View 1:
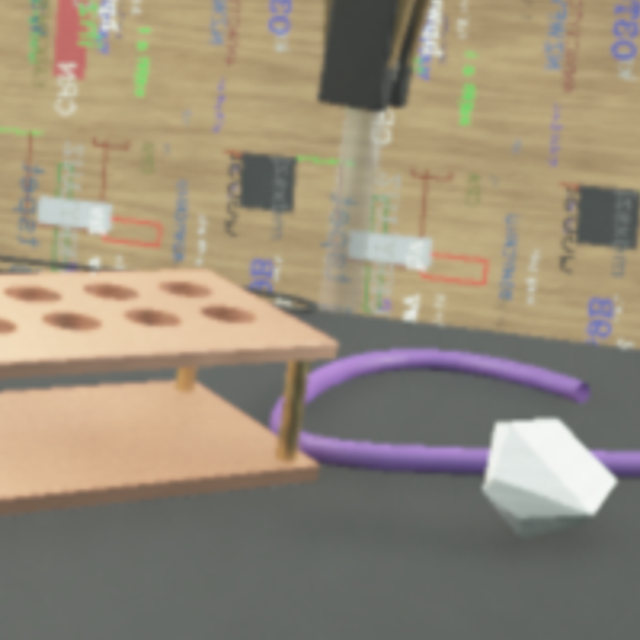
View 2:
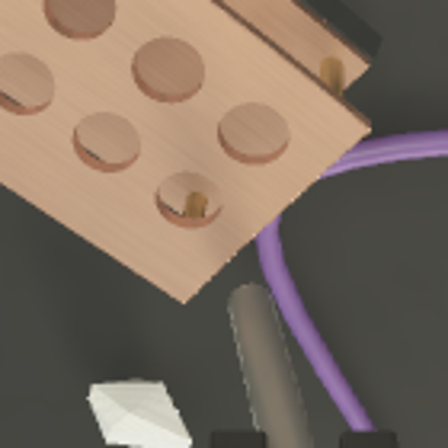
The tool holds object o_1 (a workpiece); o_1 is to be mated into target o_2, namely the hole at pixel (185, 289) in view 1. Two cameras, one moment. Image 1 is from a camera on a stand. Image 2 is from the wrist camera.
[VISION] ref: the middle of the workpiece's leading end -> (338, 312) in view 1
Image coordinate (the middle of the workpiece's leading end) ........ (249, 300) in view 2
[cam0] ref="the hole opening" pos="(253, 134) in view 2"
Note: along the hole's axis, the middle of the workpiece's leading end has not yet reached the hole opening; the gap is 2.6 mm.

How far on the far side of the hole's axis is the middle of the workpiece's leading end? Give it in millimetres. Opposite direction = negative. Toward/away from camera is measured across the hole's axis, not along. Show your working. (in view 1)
View 1: tip at (338, 312), hole at (185, 289)
View 2: tip at (249, 300), hole at (253, 134)
Let g be the gap along the axis, d the offset away from view 1's camera, and s the offset to the right in view 1
s ≈ 35.7 mm
In view 1 it looks -0.7 mm out along the axis: 0.96 g + 0.26 d - 0.01 s = -0.7
In view 2 it looks 5.4 mm across the axis (right is positive): 0.91 d + 0.42 s = 5.4
Solving: g = 2.5 mm, d = -10.5 mm
=> -10.5
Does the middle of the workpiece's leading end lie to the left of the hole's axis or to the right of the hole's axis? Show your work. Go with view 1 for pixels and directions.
Tip at (338, 312), hole at (185, 289)
Gap along the axis ≈ 2.6 mm
Pushed straight in, it lands at (336, 323)
Its miss has a component of 154.1 px to the right
Scale that way ≈ 4.31 px/mm
Offset = 154.1 / 4.31 = 35.8 mm
=> right
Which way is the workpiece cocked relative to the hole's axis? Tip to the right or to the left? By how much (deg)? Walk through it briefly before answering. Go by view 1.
Tip at (338, 312)
30 mm back along its center line: (356, 182)
If it were straight, that would be at (357, 184)
The difference has a component of 0.3 px to the right
At about 4.4 px/mm, that's 0.3 / 4.4 = 0.1 mm
Its tail end leans asin(0.1 / 30) = 0° that way
=> 0°
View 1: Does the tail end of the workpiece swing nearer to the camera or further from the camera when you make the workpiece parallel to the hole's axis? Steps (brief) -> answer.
If it were straight, the workpiece would be seen about 75° from end-on
It's seen about 89° from end-on
Its tail end leans 89 - 75 = 14° further from the camera, so its tip points nearer to the camera
=> nearer
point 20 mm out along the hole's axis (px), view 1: (196, 206)
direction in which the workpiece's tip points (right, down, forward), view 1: [-0.14, 0.99, -0.06]
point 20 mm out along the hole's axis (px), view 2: (242, 191)
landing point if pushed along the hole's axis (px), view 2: (250, 292)
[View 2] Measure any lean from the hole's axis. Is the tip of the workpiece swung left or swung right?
It's swung left.
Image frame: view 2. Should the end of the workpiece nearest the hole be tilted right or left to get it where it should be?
right
